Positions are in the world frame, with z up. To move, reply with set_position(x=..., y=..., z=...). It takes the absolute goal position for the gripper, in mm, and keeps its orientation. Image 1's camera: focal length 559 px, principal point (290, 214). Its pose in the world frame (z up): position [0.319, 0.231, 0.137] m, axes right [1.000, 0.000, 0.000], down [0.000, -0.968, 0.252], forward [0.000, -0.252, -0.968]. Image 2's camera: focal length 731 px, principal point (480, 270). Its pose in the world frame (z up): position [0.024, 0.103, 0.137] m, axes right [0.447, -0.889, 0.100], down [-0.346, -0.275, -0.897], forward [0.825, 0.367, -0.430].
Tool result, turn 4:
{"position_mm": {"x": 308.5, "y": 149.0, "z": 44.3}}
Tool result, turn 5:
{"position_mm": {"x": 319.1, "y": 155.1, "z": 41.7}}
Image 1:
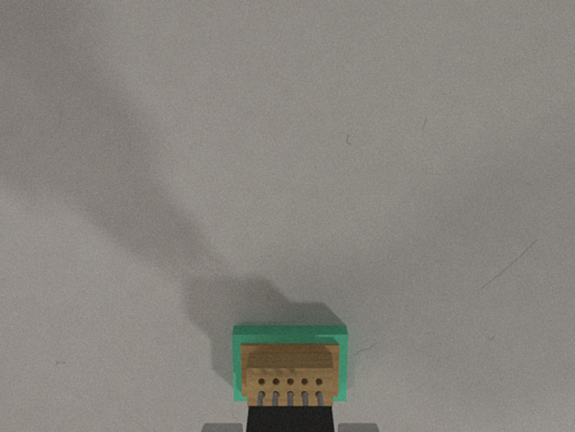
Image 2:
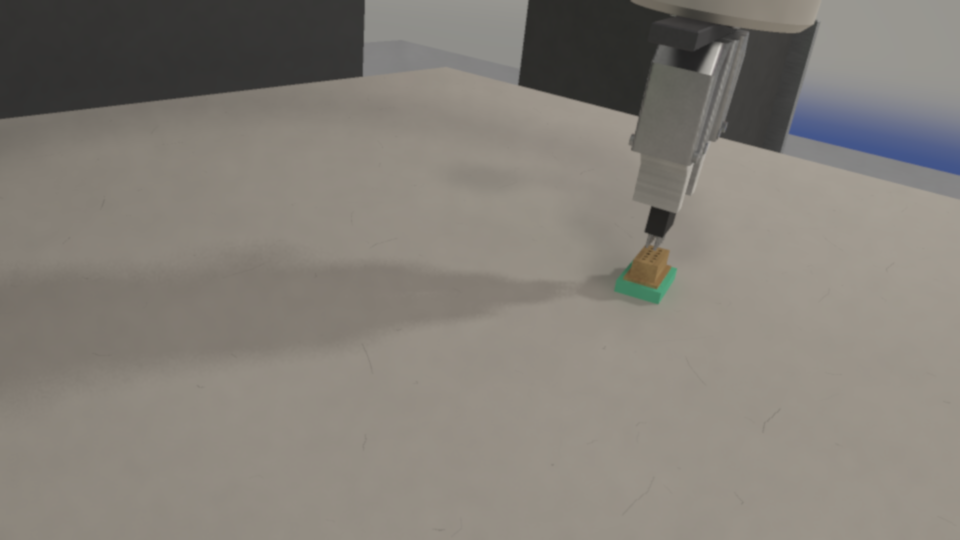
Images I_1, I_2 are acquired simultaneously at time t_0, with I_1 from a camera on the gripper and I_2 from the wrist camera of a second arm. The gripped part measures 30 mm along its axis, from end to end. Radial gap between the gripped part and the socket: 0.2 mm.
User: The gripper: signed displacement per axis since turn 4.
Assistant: {"x": 10.6, "y": 6.1, "z": -2.6}
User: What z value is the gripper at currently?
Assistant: 41.7 mm
